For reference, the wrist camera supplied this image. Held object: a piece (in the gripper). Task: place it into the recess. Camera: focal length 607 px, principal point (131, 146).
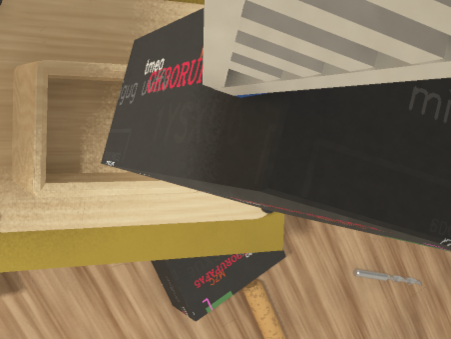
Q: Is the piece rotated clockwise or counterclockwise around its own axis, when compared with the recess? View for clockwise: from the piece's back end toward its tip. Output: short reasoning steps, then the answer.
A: Across its tip, its midline runs from (188, 185) to (217, 72)
Matched to the recess, that would run from (202, 187) to (203, 70)
So it's rolled about 15° clockwise
Final answer: clockwise
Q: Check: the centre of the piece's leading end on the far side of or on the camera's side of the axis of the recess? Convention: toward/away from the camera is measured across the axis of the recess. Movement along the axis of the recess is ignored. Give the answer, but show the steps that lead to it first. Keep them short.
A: Tip at (202, 128), recess at (124, 130)
Gap along the axis ≈ 43.1 mm
Pushed straight in, it lands at (131, 121)
Its miss has a component of 6.4 px away from the camera
Scale that way ≈ 3.08 px/mm
Offset = 6.4 / 3.08 = 2.1 mm
Final answer: far side
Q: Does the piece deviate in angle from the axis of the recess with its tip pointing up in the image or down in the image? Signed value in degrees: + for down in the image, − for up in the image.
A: +3
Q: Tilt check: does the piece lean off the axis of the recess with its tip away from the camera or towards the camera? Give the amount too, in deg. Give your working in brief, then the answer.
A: If it were straight, the piece would be seen about 30° from end-on
It's seen about 25° from end-on
Its back end leans 30 - 25 = 5° towards the camera, so its tip points away from the camera
Final answer: 5° away
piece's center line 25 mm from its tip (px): (256, 127)
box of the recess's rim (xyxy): [47, 74, 194, 184]
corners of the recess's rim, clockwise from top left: (49, 74), (194, 81), (190, 180), (47, 184)
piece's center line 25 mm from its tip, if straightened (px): (265, 134)
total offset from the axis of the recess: 3.5 mm
